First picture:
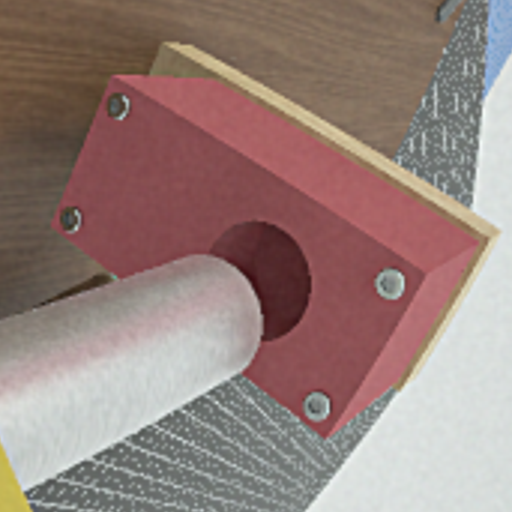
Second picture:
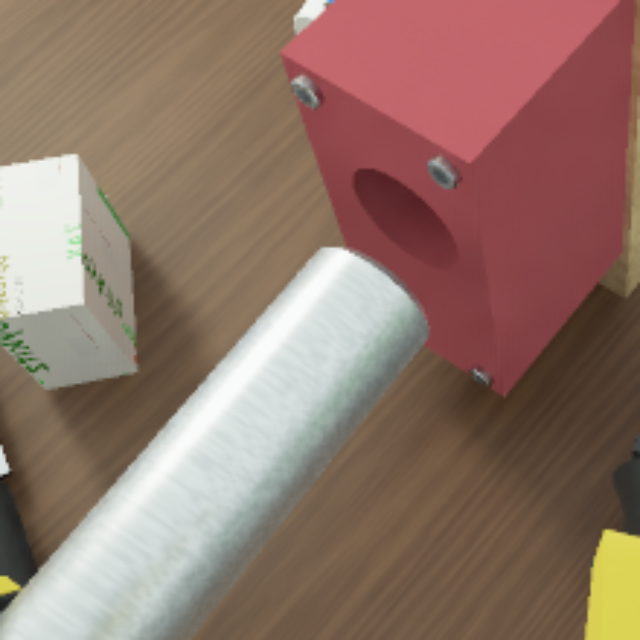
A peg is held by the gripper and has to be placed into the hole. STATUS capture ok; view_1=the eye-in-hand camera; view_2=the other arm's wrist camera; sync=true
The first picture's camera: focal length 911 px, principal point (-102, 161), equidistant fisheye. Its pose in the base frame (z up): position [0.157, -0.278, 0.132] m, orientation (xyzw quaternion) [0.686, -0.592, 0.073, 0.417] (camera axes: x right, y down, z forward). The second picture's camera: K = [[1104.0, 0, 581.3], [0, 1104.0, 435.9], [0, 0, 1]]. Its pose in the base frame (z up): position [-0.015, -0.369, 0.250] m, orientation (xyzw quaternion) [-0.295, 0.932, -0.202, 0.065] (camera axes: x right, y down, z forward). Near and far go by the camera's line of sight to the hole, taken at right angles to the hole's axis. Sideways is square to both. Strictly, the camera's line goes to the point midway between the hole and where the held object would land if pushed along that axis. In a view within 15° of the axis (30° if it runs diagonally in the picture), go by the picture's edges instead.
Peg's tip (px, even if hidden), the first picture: (210, 315)
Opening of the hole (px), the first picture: (255, 281)
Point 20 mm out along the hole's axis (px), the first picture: (210, 297)
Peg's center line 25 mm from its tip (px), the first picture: (140, 348)
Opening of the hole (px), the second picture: (405, 220)
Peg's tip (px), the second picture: (378, 289)
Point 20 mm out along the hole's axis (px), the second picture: (338, 293)
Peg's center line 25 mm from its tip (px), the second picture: (295, 389)
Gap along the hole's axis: 15.0 mm
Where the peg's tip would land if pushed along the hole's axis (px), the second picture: (428, 234)
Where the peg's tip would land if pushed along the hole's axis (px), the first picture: (244, 303)

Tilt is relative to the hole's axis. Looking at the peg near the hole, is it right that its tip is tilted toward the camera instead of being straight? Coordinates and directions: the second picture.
No

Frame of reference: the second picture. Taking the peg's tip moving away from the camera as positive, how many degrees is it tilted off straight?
2.2°

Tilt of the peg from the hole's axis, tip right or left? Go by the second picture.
Left

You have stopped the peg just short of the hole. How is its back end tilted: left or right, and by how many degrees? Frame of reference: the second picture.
Right, 2.4°

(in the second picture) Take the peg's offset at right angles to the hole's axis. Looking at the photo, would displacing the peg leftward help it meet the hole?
Yes

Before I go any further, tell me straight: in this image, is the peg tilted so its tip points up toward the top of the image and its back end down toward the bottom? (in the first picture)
Yes

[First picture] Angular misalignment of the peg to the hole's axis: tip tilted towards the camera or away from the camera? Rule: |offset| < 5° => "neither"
neither

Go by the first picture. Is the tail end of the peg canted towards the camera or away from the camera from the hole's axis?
Away
